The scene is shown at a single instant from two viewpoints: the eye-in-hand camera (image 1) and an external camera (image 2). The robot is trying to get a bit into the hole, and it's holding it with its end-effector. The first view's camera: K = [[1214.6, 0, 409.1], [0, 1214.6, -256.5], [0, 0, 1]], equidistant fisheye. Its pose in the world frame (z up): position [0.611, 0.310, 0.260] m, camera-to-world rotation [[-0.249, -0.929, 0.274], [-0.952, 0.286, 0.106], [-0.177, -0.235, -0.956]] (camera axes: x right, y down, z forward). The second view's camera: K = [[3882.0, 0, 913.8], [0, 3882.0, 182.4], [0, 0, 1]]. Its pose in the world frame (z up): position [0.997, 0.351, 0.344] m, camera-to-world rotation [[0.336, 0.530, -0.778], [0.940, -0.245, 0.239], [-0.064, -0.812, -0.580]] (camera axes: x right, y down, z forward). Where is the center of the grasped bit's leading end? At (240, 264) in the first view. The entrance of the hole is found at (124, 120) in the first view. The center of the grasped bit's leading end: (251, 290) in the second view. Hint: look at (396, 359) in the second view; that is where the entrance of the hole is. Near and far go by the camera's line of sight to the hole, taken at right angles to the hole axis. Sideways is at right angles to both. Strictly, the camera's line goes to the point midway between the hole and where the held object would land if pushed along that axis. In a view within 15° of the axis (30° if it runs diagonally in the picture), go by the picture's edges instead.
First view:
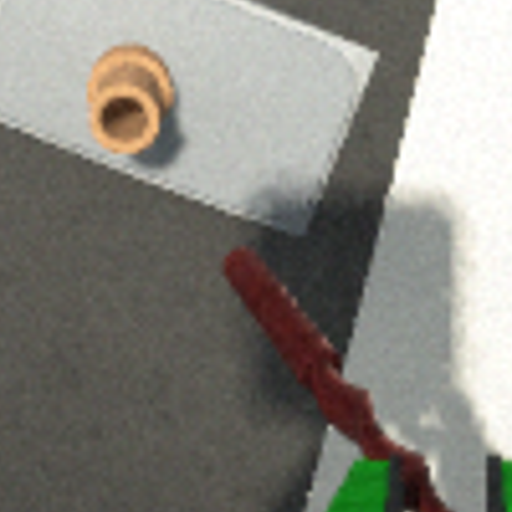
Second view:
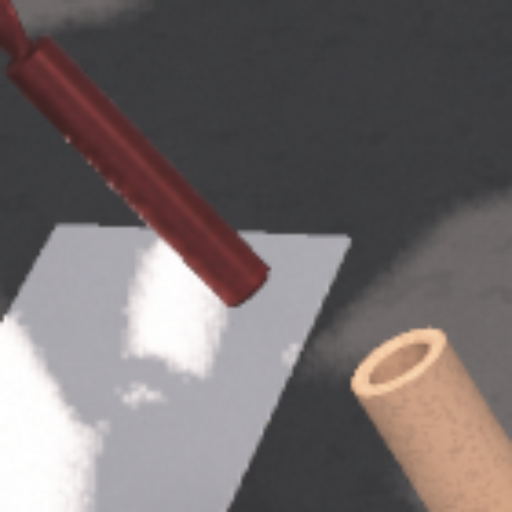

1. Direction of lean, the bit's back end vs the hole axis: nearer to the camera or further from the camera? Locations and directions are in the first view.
further
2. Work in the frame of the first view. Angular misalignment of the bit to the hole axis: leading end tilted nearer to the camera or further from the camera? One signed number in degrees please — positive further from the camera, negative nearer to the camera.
-6
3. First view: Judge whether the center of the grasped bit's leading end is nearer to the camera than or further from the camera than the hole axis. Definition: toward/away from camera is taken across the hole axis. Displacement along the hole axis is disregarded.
further
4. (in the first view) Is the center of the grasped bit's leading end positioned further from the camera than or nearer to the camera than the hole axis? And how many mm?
26 mm further
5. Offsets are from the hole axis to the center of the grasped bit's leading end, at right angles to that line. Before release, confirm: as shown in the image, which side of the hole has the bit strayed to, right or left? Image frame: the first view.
Right
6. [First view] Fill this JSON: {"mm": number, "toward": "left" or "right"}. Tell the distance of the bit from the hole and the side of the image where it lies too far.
{"mm": 20, "toward": "right"}
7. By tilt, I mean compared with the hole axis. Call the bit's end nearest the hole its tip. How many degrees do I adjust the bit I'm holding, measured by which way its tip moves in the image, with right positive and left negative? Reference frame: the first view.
13°
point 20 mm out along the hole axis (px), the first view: (119, 146)
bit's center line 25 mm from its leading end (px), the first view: (285, 324)
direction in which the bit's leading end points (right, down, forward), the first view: [-0.41, -0.02, 0.91]
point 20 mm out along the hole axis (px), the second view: (316, 230)
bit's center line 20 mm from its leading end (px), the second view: (144, 178)
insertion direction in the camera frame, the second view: [0.43, 0.80, 0.43]
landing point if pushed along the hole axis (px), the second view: (271, 322)
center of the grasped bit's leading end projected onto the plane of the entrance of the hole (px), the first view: (239, 255)
